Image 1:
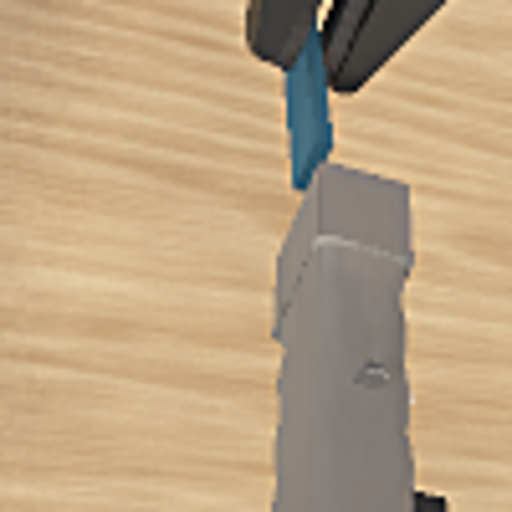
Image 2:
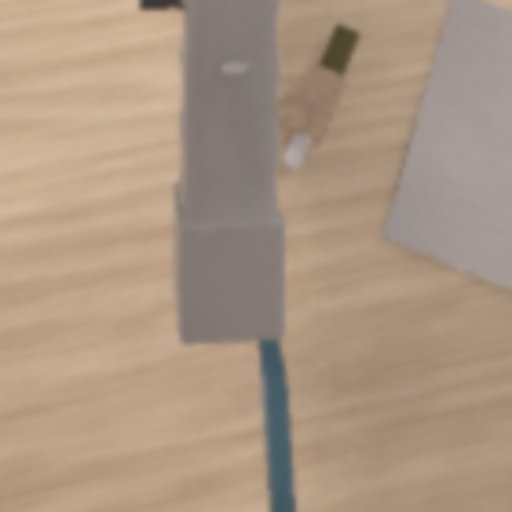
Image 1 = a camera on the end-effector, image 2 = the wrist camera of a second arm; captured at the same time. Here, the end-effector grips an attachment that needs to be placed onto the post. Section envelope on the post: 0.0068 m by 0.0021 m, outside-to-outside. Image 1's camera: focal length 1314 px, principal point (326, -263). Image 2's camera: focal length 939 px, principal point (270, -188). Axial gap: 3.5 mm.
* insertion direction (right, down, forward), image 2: [0.07, 1.00, -0.01]
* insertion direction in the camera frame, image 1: [-0.08, -0.36, 0.93]
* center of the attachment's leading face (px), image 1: (342, 221)
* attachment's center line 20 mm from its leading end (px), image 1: (341, 383)
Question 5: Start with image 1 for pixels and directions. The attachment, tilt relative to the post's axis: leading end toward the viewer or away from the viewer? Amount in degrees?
2° toward
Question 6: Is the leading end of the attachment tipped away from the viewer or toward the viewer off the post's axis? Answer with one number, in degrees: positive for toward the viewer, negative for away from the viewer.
2
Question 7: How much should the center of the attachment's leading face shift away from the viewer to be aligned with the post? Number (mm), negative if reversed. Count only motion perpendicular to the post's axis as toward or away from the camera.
-5
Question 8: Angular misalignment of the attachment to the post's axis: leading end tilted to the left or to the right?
right
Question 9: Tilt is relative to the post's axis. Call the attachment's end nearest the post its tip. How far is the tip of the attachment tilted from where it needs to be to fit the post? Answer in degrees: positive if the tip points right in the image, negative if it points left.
+6°
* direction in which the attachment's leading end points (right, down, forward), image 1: [0.02, -0.40, 0.92]
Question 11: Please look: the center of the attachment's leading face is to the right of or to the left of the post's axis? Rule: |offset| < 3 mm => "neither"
neither
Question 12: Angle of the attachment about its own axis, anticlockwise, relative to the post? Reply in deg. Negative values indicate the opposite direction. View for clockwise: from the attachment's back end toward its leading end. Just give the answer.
2
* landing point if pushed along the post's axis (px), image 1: (339, 198)
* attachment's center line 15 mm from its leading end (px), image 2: (226, 154)
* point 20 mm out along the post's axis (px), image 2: (258, 149)
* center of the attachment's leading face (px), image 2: (225, 309)
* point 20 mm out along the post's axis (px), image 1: (329, 312)
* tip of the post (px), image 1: (313, 167)
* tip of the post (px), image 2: (272, 356)
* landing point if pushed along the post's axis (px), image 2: (227, 344)
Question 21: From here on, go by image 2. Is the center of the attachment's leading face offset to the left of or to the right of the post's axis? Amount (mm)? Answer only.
4 mm left
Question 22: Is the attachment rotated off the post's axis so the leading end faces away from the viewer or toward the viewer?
toward
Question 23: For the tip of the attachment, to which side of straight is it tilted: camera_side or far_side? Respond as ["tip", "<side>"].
["tip", "camera_side"]
